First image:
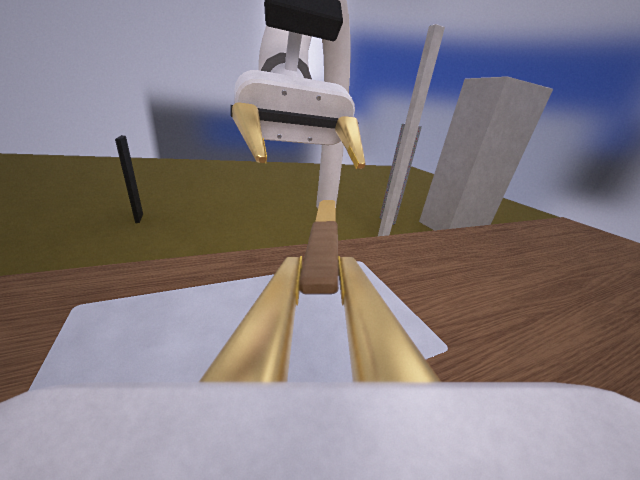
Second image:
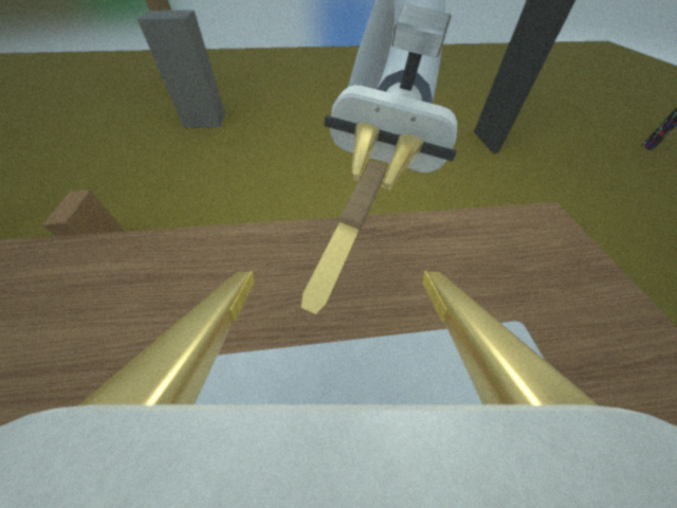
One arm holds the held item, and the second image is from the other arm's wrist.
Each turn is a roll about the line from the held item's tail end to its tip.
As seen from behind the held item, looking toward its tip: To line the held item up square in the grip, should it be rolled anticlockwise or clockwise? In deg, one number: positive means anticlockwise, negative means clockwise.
-3

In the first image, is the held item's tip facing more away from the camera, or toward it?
Away

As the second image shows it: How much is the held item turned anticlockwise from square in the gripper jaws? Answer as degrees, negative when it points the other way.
-3

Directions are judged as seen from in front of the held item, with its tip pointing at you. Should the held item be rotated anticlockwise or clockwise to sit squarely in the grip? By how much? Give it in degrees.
Anticlockwise, 3°
